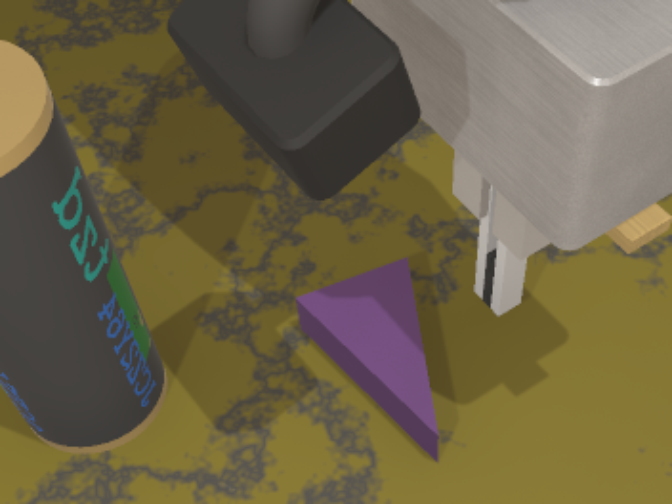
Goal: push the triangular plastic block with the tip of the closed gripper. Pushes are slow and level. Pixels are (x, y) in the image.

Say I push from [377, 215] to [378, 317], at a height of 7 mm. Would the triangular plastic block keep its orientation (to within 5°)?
Yes
